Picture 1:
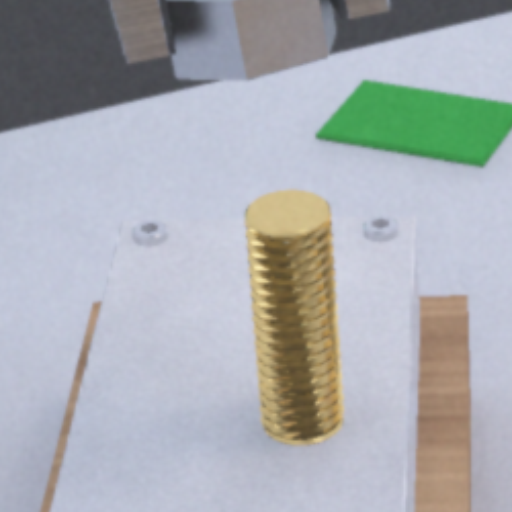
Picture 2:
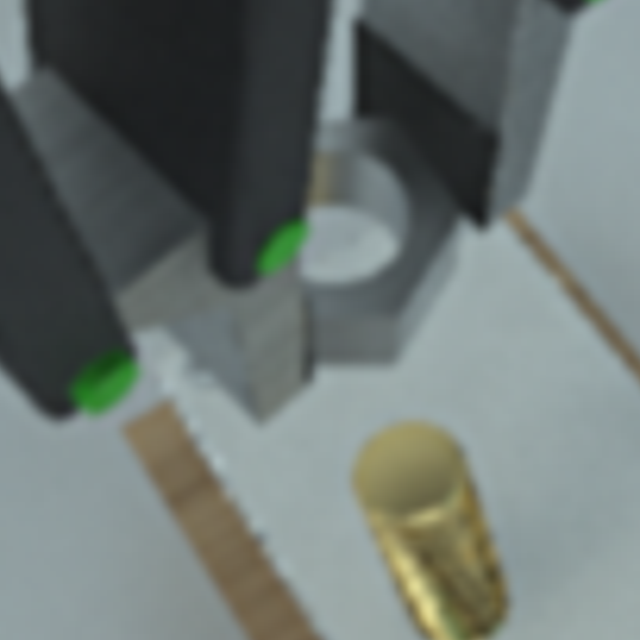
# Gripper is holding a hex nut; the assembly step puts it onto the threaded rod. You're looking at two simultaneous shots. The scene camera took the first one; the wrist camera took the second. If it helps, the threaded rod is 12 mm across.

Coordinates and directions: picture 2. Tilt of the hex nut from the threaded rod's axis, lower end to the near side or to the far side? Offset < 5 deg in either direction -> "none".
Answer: far side
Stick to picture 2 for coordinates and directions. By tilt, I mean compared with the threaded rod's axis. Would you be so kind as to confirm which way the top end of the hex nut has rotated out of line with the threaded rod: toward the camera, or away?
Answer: Toward
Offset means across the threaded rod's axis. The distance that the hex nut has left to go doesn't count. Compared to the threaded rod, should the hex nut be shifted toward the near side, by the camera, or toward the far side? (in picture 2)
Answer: Toward the near side, 7 mm.
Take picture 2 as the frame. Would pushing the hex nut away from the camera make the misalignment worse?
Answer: Yes
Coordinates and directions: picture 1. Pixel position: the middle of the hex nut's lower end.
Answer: (257, 56)
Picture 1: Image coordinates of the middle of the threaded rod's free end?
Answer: (287, 210)
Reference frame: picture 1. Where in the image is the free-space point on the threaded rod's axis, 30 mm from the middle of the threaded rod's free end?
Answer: (272, 8)
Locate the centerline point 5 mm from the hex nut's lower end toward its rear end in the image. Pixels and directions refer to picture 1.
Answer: (250, 18)
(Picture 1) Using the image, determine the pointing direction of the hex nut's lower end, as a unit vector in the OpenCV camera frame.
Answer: [0.16, 0.93, 0.32]
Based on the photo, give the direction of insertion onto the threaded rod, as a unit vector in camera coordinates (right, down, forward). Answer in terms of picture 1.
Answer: [0.04, 0.86, 0.51]
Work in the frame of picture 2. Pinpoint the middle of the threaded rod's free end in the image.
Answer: (408, 469)
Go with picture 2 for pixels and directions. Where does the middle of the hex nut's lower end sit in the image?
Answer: (332, 269)
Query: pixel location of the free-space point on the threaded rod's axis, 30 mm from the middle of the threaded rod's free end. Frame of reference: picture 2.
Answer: (348, 313)
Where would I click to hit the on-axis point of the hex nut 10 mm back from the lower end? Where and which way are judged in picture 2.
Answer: (333, 215)
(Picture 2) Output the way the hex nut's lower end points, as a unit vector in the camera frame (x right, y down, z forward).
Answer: [-0.03, 0.49, 0.87]
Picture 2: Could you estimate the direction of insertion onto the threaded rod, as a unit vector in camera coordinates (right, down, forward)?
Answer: [0.19, 0.57, 0.80]
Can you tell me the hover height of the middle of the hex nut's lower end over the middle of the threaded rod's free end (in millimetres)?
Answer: 27 mm
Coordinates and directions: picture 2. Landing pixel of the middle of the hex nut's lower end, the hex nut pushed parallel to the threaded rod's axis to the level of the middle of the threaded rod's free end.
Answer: (386, 411)
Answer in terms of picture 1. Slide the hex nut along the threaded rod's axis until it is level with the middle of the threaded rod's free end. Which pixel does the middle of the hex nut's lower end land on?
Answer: (271, 238)
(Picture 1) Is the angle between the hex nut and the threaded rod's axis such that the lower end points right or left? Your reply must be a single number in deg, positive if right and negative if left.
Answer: 6.0
